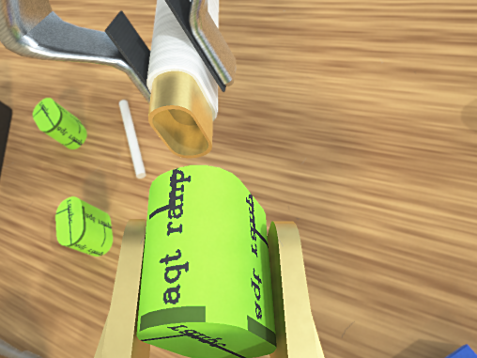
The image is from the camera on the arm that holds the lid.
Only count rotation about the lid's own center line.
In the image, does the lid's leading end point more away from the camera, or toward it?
away
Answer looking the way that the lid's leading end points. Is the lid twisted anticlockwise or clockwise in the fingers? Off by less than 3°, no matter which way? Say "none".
anticlockwise
